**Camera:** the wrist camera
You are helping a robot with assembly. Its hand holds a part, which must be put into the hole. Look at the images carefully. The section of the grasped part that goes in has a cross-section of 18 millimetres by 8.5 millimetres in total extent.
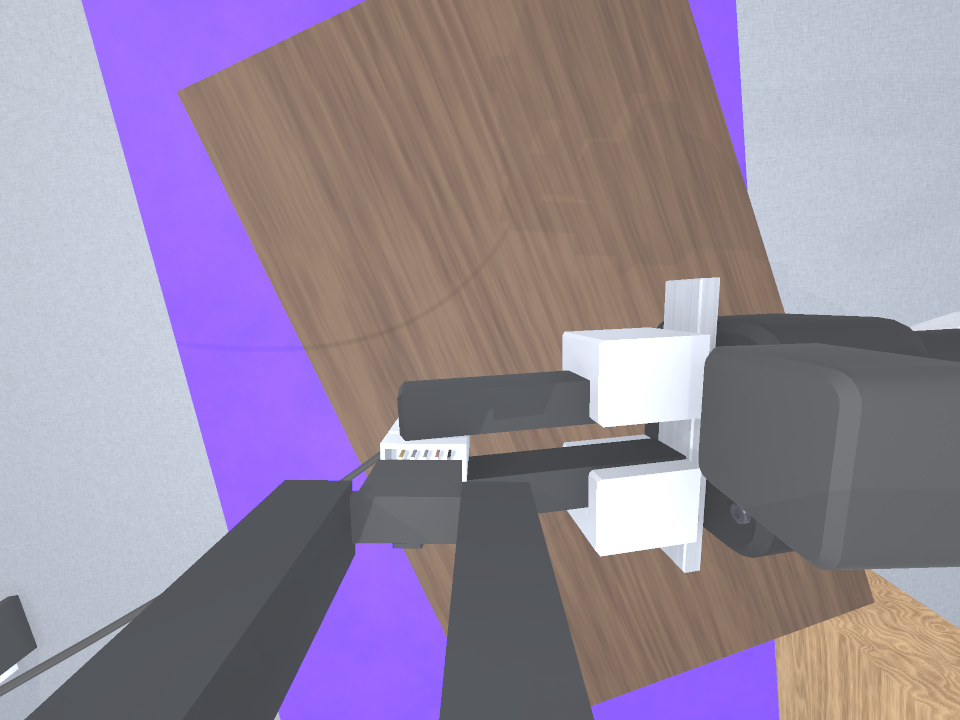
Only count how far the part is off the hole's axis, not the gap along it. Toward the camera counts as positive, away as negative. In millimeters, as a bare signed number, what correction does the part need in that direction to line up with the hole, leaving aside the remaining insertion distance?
-1.9
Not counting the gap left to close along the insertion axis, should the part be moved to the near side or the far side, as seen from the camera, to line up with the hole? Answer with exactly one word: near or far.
far
